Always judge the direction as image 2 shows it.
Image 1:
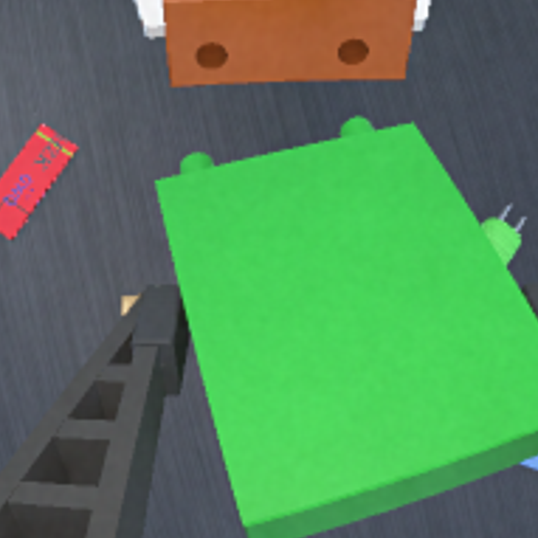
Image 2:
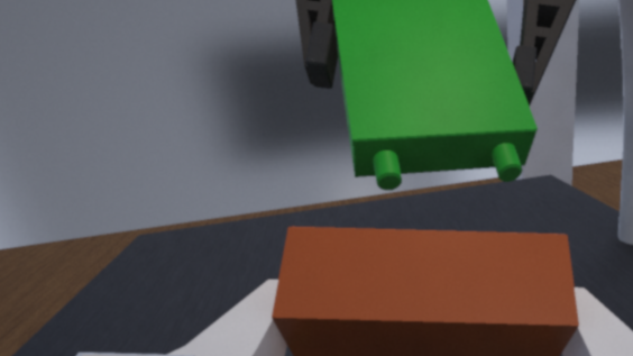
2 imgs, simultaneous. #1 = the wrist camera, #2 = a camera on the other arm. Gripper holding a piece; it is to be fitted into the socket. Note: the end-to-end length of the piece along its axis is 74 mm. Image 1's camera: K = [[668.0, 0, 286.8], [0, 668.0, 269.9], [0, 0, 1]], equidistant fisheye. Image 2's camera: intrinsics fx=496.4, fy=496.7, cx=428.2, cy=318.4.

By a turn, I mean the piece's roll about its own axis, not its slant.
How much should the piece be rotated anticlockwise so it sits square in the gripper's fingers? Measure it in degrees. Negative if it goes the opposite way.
2
